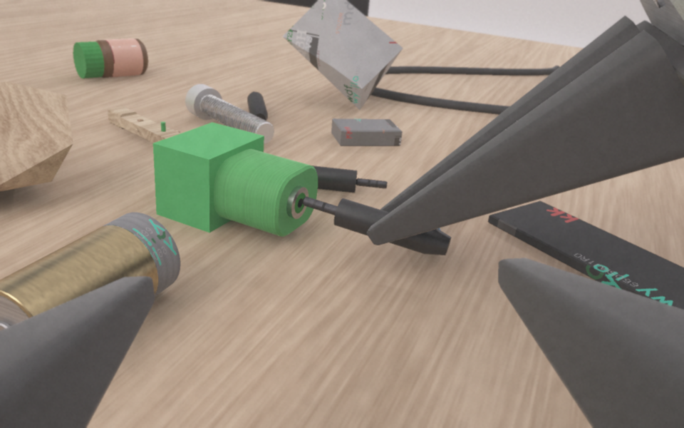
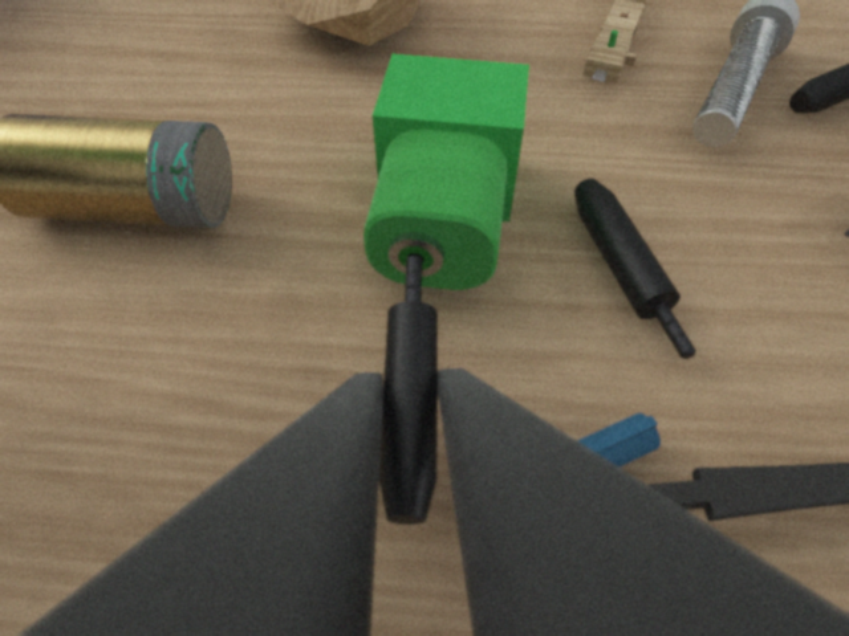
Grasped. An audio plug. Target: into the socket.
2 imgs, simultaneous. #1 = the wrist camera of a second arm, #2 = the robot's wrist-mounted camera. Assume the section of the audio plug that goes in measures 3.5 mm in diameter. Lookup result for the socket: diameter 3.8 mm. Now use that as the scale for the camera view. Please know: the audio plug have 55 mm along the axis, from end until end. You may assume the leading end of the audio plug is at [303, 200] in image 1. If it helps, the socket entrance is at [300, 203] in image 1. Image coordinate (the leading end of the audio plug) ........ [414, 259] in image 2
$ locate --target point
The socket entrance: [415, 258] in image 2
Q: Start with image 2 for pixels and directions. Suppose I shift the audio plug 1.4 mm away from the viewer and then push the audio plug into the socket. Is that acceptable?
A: Not yet. Tilt the audio plug's rear end 8 degrees to the left and 4 degrees toward the viewer, pivoting on its leading end. Then make that move, and guide it straight in.
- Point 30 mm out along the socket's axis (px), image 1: [374, 225]
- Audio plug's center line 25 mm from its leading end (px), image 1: [367, 220]
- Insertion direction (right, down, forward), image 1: [-0.88, -0.27, 0.38]
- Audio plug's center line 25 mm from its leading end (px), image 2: [411, 362]
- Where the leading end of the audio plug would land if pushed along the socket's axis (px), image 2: [415, 254]
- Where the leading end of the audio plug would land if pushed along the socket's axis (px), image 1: [300, 199]
